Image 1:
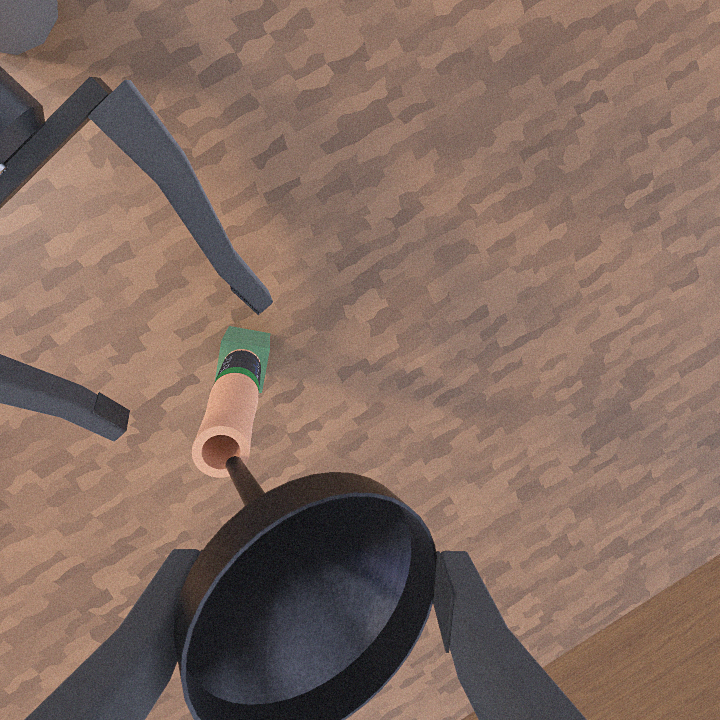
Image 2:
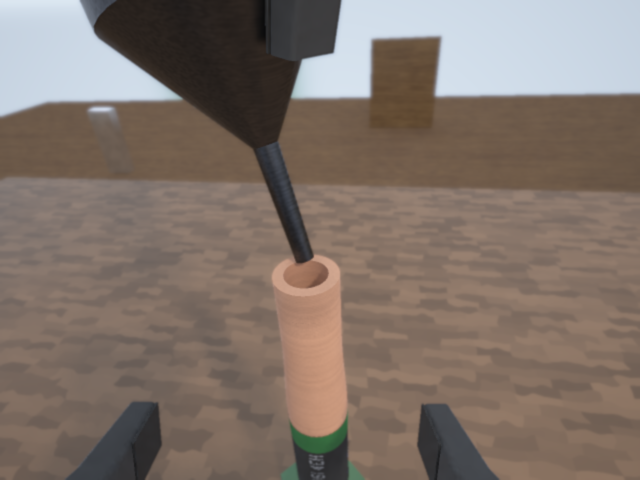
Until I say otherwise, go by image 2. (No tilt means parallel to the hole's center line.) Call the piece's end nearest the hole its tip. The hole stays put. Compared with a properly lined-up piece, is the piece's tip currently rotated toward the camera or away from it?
The tip is rotated 13° toward the camera.
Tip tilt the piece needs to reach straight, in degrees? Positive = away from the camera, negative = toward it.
+13°
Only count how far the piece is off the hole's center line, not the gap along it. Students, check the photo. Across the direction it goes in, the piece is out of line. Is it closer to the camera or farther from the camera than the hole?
Farther
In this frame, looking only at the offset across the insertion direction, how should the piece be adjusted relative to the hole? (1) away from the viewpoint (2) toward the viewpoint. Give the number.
2
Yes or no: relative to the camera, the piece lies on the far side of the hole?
Yes
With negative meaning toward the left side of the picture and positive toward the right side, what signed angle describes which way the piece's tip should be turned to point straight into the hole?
-13°
